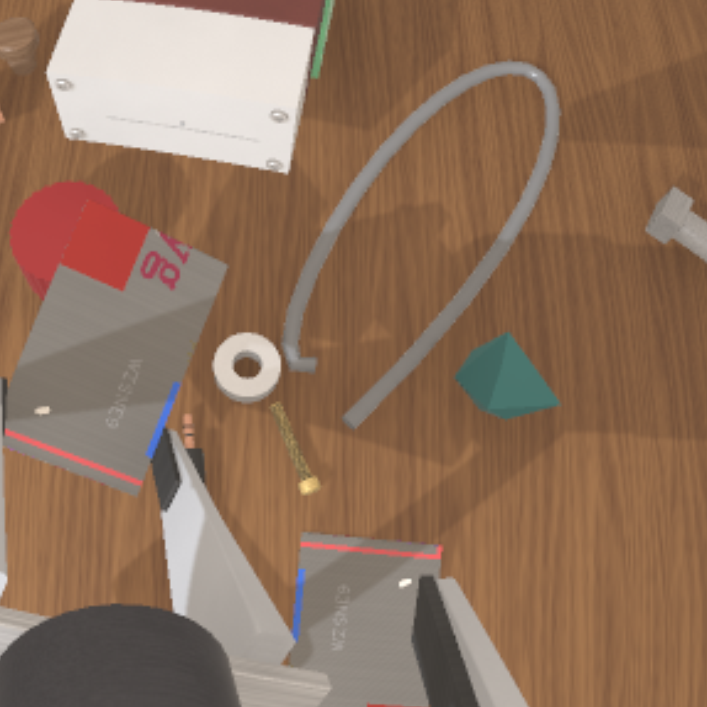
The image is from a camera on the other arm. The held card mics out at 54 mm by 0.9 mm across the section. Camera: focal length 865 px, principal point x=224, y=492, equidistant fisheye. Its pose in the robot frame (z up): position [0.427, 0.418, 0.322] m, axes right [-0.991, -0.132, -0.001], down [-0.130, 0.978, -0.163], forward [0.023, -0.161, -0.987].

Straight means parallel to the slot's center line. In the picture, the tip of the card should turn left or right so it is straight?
left

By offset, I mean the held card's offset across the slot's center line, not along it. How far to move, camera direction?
4.7 mm toward the camera.

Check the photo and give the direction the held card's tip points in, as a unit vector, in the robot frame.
[-0.24, -0.96, 0.14]

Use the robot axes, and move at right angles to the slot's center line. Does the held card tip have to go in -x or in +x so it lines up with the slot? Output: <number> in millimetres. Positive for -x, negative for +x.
-0.8

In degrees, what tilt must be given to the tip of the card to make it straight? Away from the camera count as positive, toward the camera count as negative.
+10°

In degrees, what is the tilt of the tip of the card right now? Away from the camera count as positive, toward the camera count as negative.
-10°

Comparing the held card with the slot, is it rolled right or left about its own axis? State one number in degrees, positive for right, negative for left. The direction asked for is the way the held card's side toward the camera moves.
26

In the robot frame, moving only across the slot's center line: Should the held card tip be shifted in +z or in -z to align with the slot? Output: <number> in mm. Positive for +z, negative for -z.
4.9

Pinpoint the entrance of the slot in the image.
x=182, y=128

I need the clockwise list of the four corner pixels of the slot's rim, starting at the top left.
x=110, y=116, x=256, y=139, x=256, y=141, x=110, y=118

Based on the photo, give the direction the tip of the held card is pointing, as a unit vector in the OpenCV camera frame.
[0.36, -0.93, 0.01]

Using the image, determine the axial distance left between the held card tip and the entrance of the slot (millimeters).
39.7 mm

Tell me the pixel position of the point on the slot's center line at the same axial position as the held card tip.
x=156, y=224

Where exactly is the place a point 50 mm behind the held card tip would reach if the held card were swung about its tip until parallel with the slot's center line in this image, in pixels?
x=124, y=368

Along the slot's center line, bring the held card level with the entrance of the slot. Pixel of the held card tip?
x=185, y=136
